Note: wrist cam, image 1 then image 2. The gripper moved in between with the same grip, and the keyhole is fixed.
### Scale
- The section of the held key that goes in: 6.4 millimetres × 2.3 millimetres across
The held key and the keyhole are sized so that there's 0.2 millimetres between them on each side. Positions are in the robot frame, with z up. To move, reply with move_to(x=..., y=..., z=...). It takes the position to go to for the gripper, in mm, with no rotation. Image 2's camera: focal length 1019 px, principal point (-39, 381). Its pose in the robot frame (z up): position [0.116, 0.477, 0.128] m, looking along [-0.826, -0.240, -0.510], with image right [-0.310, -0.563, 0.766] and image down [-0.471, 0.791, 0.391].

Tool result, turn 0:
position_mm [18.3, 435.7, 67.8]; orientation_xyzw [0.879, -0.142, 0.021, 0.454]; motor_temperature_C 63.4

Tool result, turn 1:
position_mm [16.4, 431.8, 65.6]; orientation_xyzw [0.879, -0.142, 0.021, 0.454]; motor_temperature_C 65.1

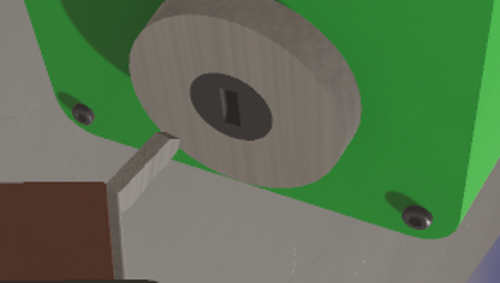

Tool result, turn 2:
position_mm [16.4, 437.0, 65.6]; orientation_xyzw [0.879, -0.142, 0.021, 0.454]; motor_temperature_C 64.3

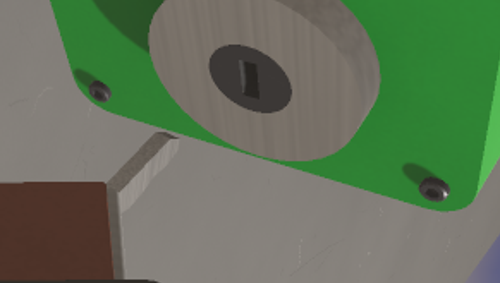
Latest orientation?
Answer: [0.879, -0.142, 0.021, 0.454]
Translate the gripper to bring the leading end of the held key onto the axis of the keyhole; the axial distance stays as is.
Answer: move_to(x=16.6, y=437.0, z=70.2)
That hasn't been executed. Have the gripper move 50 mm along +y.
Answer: move_to(x=16.4, y=487.0, z=65.6)
